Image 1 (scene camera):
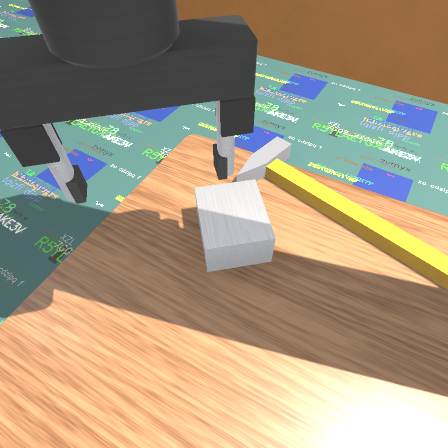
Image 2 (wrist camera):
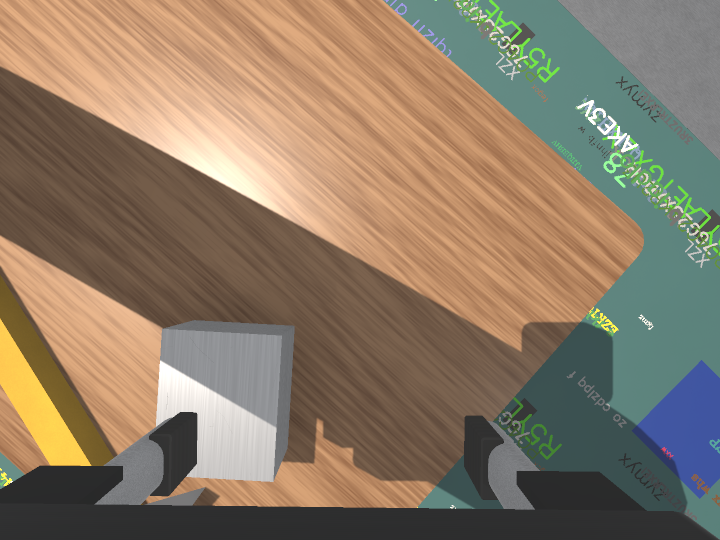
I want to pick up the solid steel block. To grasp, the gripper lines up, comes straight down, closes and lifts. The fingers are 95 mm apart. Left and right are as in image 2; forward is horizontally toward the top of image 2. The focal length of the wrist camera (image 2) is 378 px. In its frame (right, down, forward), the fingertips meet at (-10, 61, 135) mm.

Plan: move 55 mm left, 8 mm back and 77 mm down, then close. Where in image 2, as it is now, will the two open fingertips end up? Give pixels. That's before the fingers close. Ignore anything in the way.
(158, 393) and (328, 395)

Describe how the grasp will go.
It's held firmly, and lifts cleanly.

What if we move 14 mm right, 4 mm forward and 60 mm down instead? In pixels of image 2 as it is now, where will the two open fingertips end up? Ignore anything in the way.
(275, 379) and (459, 381)

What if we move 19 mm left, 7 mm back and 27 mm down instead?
(180, 427) and (401, 430)

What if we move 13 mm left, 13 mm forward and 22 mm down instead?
(188, 384) and (416, 386)

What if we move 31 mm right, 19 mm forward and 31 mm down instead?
(297, 364) and (514, 366)

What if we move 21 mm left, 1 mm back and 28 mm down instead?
(176, 412) and (396, 414)

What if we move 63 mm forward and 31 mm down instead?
(228, 264) and (444, 266)

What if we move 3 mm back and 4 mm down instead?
(202, 440) and (460, 443)
